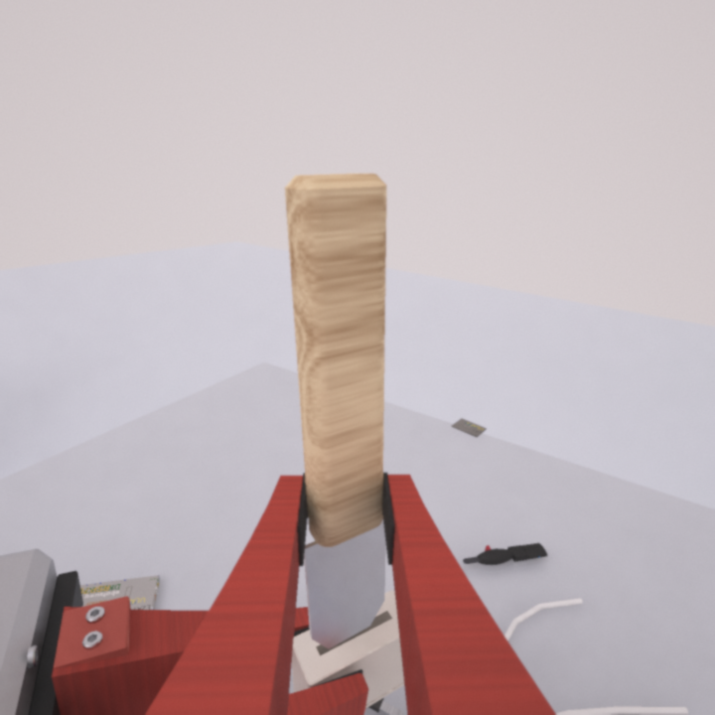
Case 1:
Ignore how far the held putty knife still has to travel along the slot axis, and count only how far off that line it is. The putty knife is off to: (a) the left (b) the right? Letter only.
a
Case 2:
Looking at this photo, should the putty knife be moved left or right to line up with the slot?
It should be moved right.
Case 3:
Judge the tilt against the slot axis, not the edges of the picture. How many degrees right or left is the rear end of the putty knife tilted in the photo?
2° left.
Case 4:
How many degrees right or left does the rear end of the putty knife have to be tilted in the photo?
2° right.
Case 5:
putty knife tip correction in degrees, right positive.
-2
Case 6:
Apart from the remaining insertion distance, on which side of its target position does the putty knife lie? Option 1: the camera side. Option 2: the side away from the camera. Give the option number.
1
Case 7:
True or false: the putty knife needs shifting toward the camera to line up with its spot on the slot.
False
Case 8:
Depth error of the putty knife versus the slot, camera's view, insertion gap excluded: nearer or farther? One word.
nearer
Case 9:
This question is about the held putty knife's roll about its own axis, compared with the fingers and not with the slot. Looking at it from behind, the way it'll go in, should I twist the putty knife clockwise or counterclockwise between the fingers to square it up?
clockwise
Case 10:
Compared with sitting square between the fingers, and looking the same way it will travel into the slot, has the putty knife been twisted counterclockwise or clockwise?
counterclockwise
